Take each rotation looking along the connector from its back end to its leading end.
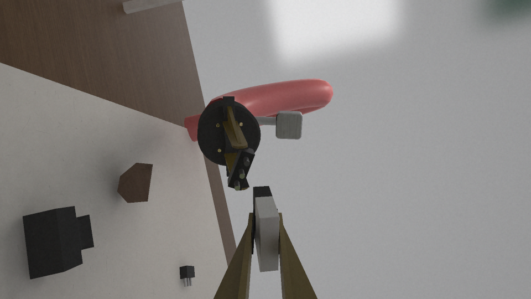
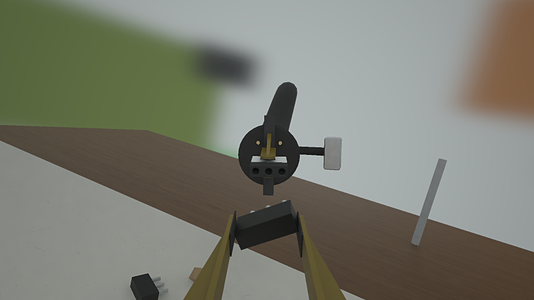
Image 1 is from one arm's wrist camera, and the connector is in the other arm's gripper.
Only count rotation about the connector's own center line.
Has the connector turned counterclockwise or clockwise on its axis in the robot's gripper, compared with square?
counterclockwise
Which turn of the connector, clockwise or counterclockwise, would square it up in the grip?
clockwise
